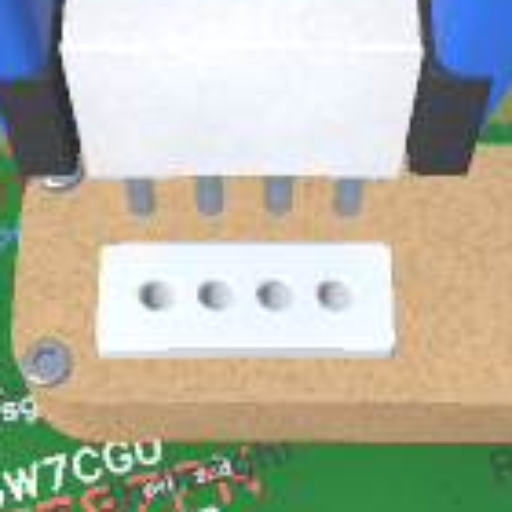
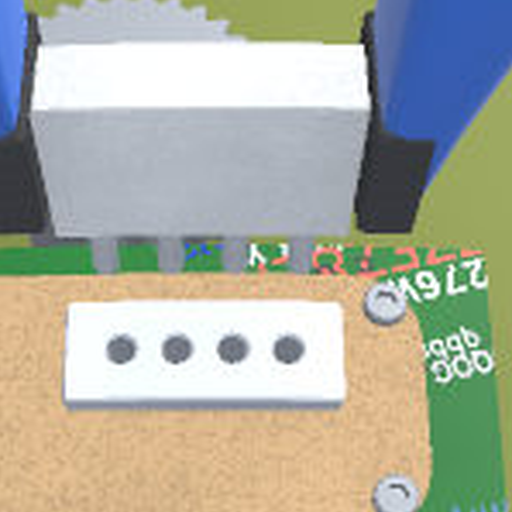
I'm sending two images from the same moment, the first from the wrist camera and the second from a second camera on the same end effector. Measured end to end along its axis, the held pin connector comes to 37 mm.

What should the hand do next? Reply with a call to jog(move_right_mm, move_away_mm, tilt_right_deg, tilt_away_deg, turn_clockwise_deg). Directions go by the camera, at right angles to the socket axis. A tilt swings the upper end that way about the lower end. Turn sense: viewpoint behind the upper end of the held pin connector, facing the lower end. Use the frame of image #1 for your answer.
jog(0.1, 0.1, 0, 1, 0)
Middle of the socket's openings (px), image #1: (246,292)
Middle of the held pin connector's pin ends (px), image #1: (244,204)
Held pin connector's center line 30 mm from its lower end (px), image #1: (242,52)
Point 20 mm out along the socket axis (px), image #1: (245,218)
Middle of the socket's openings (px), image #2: (203,348)
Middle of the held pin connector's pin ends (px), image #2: (203,264)
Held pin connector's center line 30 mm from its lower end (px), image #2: (200,116)
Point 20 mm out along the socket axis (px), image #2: (202,279)
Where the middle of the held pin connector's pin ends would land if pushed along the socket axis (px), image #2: (204,347)
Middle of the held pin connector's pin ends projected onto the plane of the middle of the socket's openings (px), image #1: (245,293)
